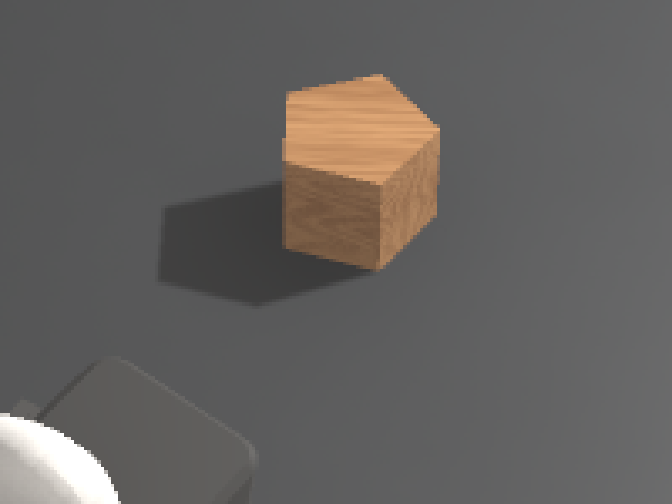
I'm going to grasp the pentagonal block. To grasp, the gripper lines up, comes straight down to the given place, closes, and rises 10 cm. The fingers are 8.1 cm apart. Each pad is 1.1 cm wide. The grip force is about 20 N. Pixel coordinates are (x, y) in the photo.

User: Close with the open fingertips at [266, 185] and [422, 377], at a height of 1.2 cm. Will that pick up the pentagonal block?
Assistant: No.
